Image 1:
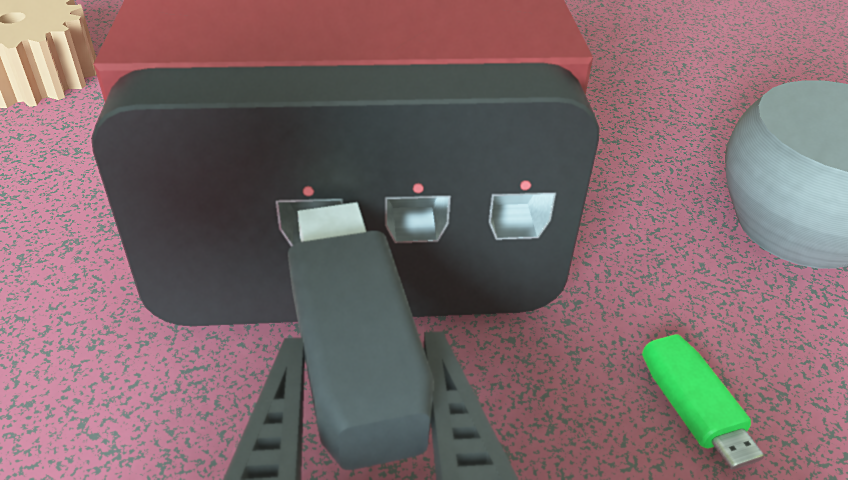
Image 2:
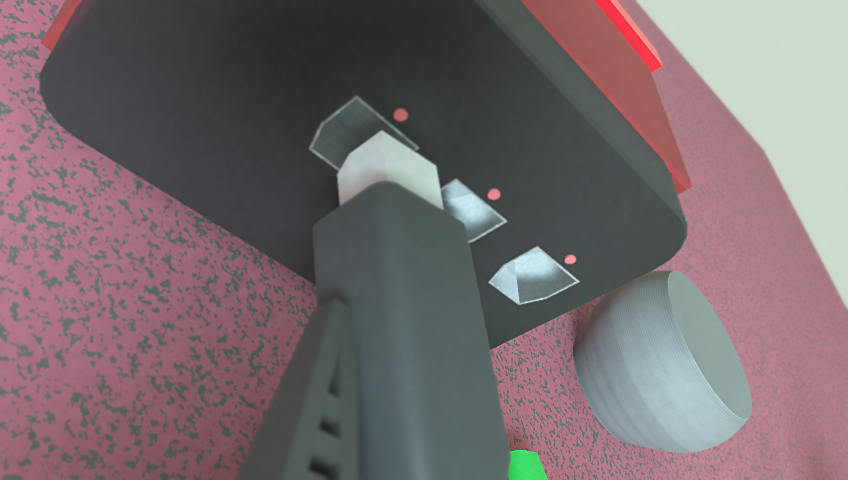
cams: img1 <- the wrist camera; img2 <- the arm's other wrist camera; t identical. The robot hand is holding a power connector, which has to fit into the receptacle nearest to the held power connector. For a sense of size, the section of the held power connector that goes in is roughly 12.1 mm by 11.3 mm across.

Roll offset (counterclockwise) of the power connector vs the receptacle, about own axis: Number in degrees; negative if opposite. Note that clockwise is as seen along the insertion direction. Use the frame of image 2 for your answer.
0

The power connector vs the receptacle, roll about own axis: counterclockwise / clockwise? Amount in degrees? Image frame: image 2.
0°

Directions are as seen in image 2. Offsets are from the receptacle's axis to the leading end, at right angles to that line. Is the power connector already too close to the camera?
No

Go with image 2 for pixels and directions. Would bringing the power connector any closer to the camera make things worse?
No

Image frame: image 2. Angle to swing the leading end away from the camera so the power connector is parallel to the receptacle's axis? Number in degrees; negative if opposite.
7

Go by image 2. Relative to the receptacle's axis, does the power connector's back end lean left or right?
right

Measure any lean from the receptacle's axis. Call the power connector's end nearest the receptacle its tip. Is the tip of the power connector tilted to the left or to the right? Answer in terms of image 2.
The tip is tilted to the left.

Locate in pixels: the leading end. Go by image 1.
[328, 226]

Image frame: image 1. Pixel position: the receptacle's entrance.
[311, 223]

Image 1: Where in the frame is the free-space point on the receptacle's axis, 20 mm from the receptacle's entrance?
[308, 291]

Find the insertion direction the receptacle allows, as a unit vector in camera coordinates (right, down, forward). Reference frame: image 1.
[-0.08, -0.67, 0.74]

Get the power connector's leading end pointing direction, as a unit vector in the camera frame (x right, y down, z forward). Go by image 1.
[-0.26, -0.65, 0.71]

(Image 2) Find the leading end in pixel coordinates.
[382, 166]

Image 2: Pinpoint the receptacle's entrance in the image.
[359, 144]

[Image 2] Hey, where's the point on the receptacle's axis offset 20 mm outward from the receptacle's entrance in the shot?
[352, 239]

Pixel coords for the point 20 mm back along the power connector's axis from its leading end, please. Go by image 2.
[396, 275]

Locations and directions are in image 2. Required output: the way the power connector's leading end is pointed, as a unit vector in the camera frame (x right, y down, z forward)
[-0.13, -0.81, 0.57]

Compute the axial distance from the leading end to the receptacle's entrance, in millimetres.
3

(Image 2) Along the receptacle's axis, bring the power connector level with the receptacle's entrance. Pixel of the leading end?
[383, 153]

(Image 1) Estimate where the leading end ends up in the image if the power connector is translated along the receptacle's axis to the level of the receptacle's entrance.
[328, 217]
